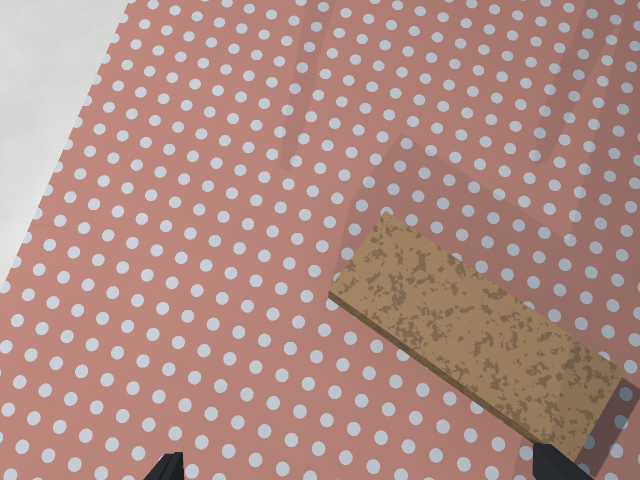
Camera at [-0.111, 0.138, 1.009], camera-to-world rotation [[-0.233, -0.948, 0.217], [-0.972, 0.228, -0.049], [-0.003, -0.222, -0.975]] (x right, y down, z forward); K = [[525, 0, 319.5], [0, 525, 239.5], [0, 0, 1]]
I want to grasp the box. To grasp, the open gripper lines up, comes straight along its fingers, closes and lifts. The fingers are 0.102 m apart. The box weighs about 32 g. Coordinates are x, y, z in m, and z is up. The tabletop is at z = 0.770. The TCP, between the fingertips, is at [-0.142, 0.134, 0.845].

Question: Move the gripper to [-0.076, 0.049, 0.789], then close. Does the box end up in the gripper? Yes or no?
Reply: No
